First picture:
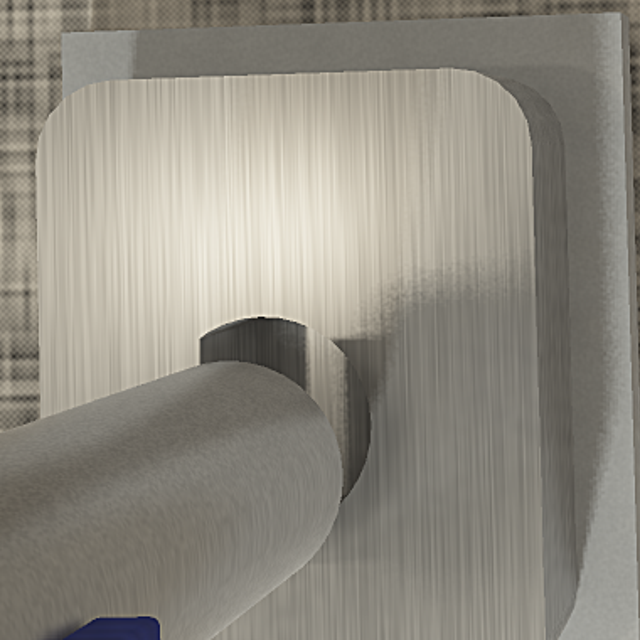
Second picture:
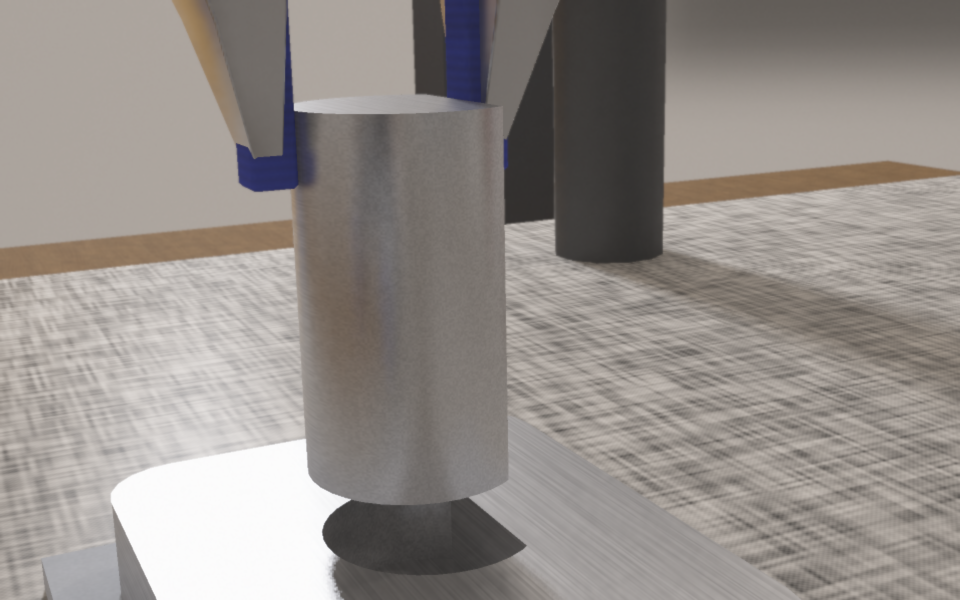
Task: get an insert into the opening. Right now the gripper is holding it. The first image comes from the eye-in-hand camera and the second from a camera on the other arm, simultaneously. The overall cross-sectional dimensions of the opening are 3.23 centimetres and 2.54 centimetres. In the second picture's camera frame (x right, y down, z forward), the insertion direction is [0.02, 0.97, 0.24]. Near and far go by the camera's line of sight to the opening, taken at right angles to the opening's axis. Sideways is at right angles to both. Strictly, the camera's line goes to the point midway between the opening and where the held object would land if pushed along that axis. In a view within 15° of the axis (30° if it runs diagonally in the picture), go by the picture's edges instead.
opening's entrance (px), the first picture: (262, 426)
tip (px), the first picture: (228, 477)
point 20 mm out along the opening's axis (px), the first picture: (165, 474)
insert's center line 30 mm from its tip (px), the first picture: (43, 578)
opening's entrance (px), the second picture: (430, 524)
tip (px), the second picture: (414, 461)
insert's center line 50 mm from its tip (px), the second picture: (402, 127)
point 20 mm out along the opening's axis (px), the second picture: (426, 397)
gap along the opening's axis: 0.0086 m
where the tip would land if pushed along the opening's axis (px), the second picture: (416, 514)
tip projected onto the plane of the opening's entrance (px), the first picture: (266, 456)
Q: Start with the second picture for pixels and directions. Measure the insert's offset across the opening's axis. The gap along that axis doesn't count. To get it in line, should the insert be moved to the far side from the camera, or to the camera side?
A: To the camera side, 3.9 mm.
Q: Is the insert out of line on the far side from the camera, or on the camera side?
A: On the far side from the camera, 3.9 mm.
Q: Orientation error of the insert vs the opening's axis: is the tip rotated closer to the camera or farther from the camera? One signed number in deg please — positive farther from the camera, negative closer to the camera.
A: 0.0
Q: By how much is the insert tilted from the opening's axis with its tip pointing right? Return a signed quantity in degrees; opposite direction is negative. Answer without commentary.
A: 0.0
